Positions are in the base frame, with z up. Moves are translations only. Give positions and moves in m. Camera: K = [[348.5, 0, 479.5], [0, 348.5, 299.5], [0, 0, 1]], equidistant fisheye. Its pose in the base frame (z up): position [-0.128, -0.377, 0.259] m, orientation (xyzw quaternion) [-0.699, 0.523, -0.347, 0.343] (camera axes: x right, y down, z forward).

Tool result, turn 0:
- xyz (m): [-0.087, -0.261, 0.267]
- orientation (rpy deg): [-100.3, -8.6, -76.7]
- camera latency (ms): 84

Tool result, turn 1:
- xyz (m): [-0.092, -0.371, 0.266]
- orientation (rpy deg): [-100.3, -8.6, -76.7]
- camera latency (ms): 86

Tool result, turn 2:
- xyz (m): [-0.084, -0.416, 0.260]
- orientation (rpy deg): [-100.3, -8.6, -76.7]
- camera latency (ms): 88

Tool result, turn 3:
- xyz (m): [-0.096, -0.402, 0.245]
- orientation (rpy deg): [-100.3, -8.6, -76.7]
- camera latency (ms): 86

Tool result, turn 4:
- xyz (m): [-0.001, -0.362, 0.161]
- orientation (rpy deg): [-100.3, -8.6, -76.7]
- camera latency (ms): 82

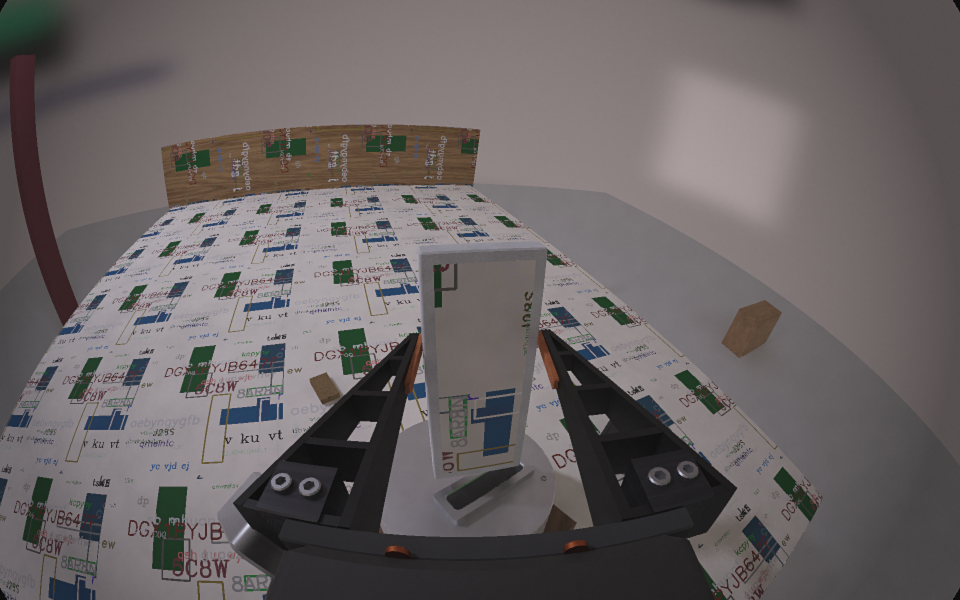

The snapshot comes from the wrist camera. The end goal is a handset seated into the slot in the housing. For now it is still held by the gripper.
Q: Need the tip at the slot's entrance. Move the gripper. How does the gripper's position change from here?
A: [-0.003, -0.008, -0.009]
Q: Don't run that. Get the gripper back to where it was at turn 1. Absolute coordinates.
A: [-0.092, -0.371, 0.266]
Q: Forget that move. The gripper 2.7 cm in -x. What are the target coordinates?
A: [-0.028, -0.362, 0.161]
